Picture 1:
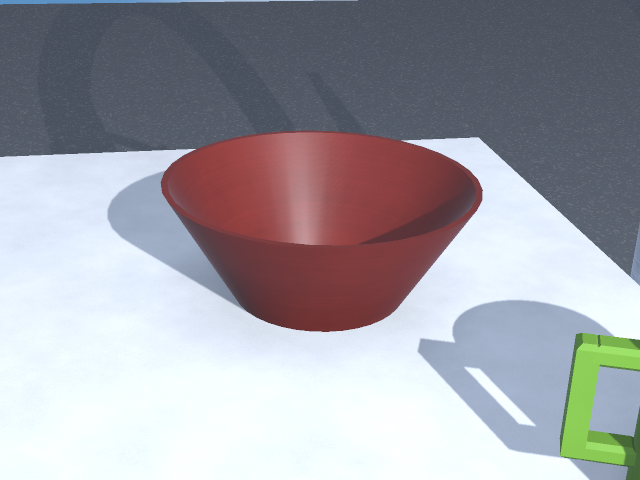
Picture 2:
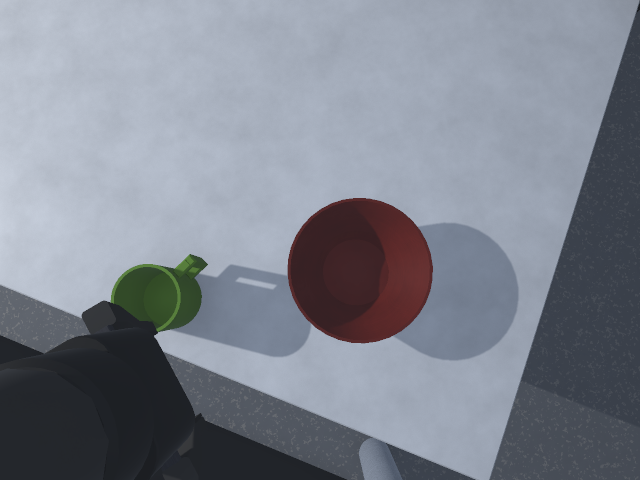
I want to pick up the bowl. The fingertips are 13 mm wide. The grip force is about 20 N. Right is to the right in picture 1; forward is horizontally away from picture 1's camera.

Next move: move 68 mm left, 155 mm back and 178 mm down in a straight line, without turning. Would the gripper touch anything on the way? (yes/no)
yes
